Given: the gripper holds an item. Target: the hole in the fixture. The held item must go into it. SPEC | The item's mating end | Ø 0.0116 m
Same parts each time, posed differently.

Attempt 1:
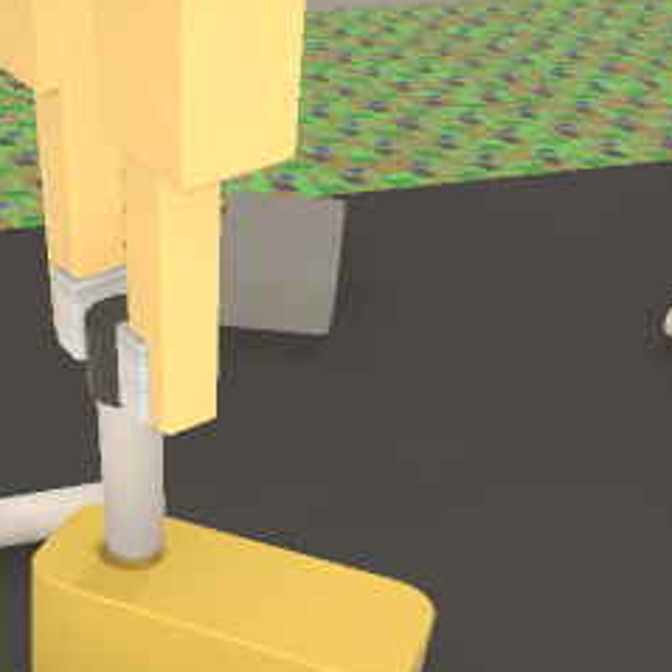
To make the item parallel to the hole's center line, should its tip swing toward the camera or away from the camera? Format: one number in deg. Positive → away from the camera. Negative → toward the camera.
-7
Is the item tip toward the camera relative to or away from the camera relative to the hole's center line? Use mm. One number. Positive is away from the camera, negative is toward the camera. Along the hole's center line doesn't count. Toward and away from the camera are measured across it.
-1.3
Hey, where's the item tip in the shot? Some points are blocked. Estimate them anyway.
[135, 541]

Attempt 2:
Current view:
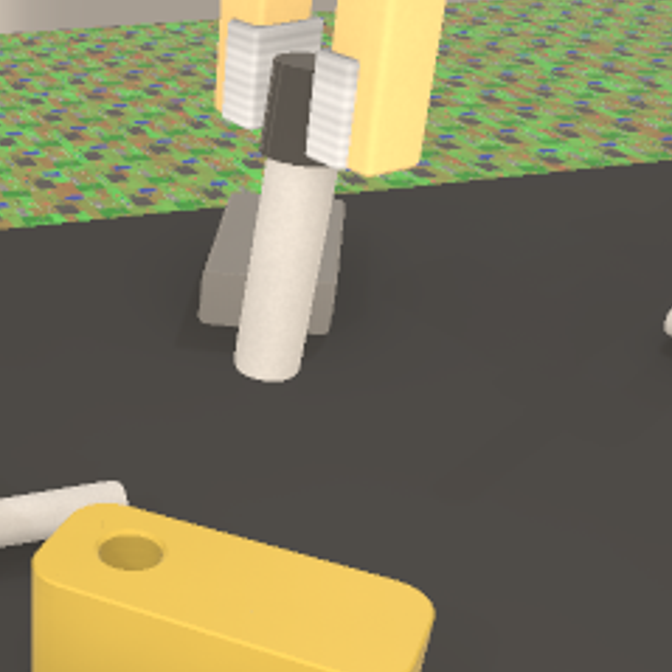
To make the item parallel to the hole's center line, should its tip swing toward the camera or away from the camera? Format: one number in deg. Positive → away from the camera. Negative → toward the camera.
2
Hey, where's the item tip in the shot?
[265, 368]

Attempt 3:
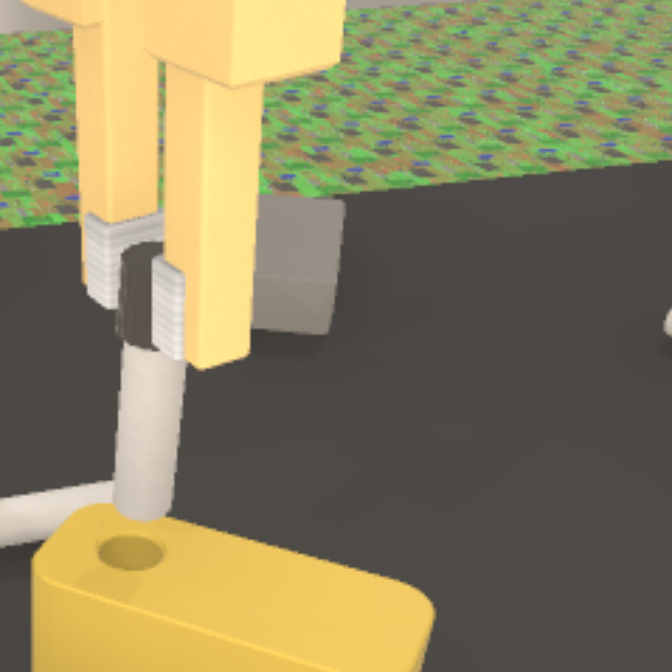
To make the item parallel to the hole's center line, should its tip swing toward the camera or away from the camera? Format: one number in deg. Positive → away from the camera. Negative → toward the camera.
-1
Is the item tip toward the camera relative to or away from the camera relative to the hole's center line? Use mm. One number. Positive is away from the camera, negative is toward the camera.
1.1
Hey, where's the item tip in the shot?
[141, 506]

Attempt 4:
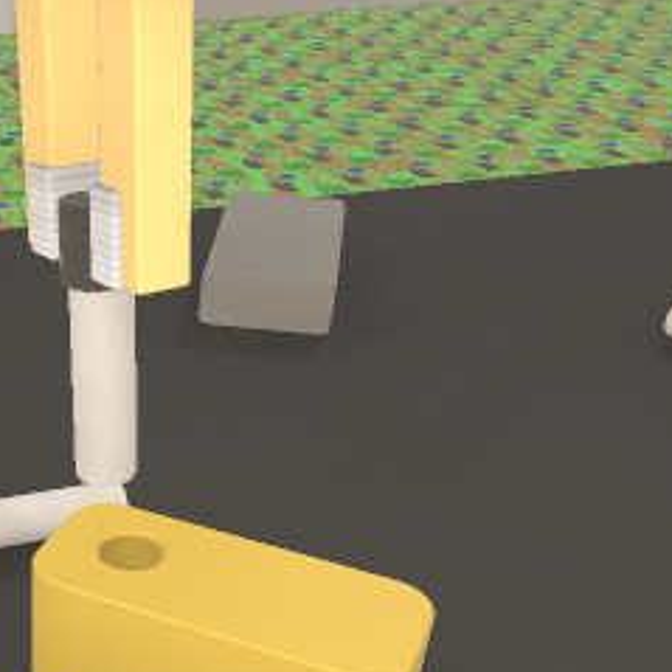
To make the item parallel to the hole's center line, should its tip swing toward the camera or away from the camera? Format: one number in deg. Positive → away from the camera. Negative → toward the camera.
6
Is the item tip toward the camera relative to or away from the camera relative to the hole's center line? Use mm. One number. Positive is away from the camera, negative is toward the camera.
-2.9
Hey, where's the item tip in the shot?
[106, 474]
